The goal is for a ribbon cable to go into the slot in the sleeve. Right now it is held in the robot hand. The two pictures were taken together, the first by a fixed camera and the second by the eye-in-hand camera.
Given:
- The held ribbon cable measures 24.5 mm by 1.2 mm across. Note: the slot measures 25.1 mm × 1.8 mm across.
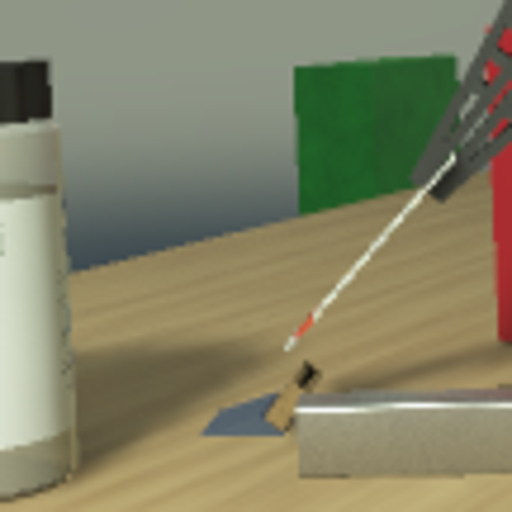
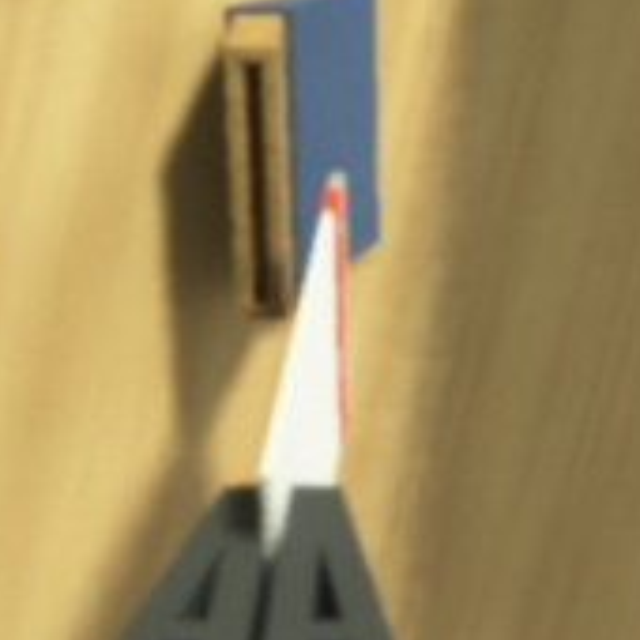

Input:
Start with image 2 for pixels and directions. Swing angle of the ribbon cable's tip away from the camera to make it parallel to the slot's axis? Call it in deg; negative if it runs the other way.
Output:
2.2
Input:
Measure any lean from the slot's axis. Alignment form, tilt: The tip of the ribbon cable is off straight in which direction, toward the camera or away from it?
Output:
The tip is off straight by 2.2° toward the camera.
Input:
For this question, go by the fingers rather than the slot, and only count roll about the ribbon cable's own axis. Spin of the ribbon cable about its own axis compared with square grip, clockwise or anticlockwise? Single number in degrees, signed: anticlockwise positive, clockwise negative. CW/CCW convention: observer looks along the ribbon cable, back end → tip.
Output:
0.0
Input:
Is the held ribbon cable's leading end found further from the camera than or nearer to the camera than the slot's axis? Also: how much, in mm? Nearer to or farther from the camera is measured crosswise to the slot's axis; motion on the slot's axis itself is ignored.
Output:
Further, 8 mm
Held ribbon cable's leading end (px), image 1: (290, 343)
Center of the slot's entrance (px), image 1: (308, 377)
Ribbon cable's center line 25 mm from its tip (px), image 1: (359, 264)
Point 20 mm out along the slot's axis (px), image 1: (361, 311)
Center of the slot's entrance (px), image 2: (256, 188)
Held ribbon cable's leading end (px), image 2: (341, 289)
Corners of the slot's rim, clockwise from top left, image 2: (241, 63), (259, 63), (269, 306), (252, 306)
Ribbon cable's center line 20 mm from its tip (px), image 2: (321, 380)
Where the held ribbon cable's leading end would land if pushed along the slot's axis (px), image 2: (341, 282)
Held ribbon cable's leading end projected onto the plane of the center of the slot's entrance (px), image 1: (285, 348)
